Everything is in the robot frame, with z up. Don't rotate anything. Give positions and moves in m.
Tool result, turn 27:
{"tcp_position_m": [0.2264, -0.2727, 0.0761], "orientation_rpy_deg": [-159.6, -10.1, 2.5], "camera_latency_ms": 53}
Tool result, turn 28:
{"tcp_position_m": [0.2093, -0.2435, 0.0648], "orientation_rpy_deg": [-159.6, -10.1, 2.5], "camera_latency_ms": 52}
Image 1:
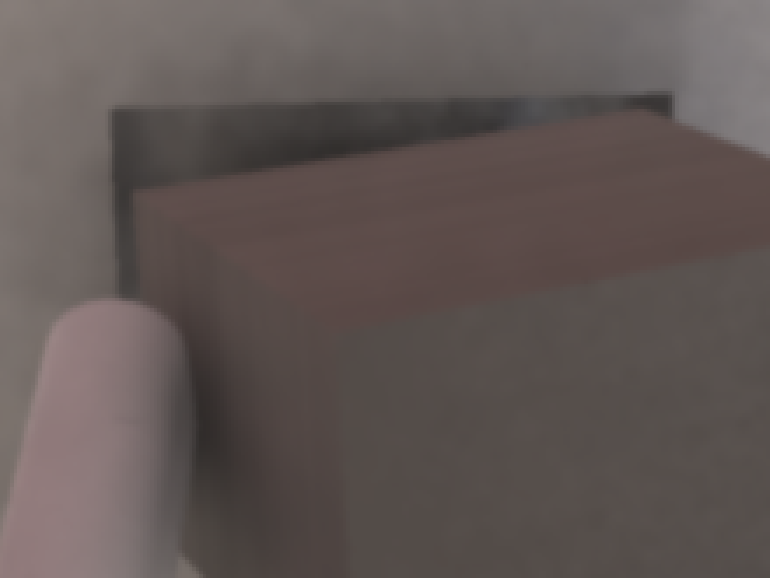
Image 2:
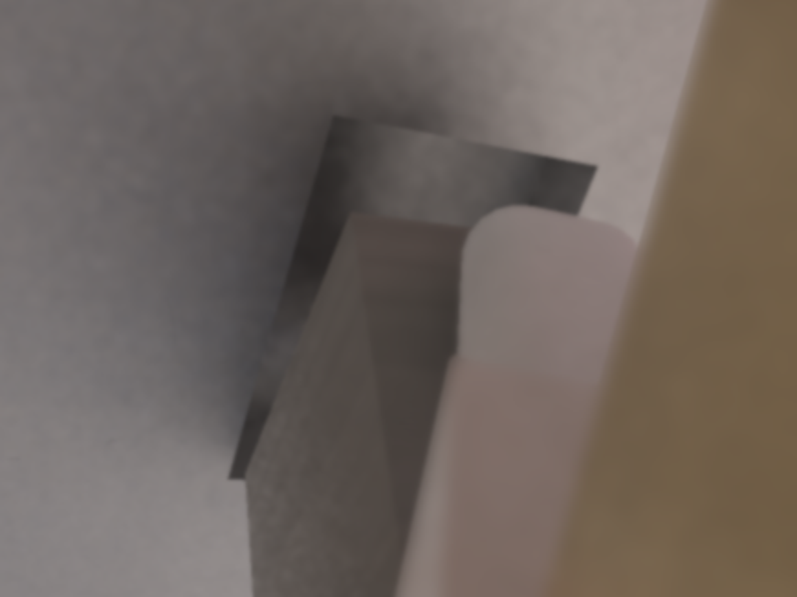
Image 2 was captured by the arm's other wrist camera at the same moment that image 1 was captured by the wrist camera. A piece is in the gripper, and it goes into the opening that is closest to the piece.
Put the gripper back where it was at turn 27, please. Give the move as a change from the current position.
[0.0171, -0.0292, 0.0113]
